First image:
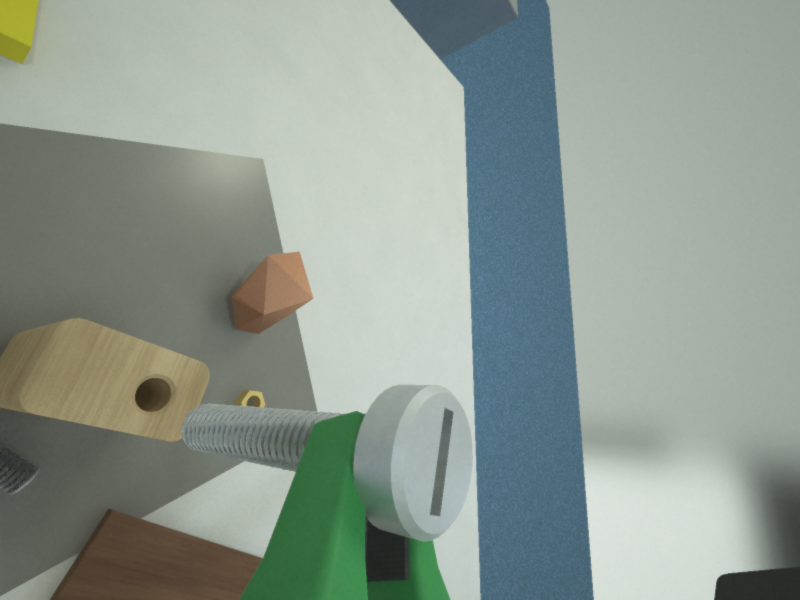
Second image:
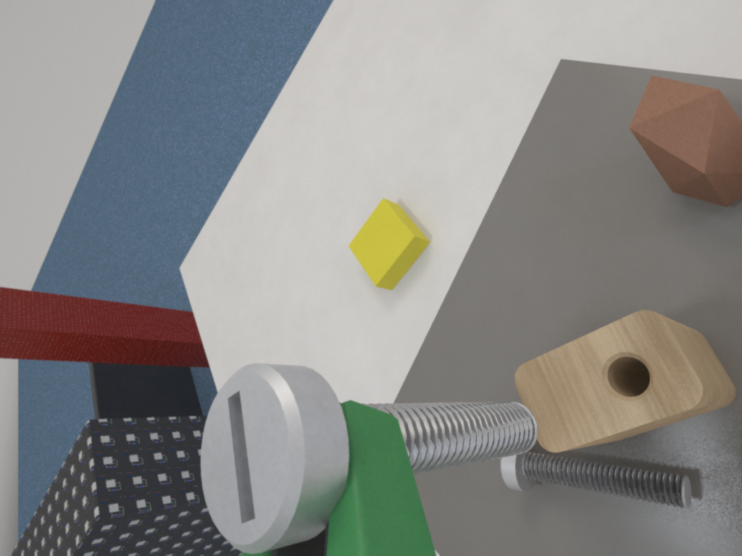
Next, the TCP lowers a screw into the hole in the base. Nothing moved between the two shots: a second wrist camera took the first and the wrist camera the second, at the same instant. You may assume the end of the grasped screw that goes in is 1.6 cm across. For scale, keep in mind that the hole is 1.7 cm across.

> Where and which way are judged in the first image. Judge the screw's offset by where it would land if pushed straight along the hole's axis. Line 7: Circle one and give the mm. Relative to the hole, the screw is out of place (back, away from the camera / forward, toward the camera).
Forward, toward the camera, 16.8 mm
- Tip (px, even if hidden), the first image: [203, 426]
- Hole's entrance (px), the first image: [155, 394]
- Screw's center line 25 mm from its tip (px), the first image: [245, 432]
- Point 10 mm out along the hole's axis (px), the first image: [164, 395]
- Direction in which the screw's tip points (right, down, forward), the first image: [-0.80, 0.10, 0.59]
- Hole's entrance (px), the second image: [626, 376]
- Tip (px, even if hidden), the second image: [514, 427]
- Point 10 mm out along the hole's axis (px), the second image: [619, 375]
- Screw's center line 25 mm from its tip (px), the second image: [470, 431]
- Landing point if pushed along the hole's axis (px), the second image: [608, 418]
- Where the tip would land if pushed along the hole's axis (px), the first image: [111, 414]
